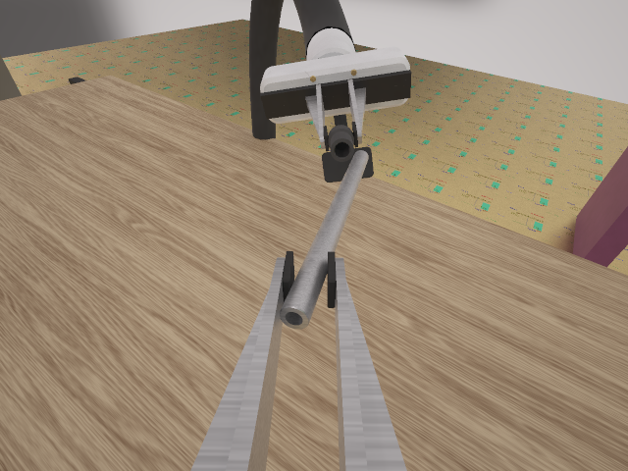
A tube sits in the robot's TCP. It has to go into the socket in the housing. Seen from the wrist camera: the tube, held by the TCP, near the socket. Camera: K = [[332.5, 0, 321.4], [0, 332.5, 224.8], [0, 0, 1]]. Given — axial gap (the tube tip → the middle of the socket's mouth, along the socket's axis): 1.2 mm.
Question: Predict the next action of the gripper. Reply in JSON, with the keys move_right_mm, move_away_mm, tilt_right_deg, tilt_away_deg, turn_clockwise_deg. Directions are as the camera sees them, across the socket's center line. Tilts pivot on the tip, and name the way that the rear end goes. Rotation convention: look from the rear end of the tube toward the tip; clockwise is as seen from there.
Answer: {"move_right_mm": -10.6, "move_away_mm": -6.7, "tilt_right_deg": 13, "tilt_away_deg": 0, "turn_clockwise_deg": 0}
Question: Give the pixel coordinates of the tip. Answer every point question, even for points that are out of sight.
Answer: (361,157)
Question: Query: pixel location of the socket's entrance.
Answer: (342,150)
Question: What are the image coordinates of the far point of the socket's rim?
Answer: (343,157)
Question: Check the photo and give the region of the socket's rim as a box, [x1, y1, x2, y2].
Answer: [334, 142, 350, 157]
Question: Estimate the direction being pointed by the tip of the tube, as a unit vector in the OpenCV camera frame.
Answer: [0.24, -0.52, 0.82]
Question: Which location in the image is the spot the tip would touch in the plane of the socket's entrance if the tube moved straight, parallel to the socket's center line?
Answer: (361,156)
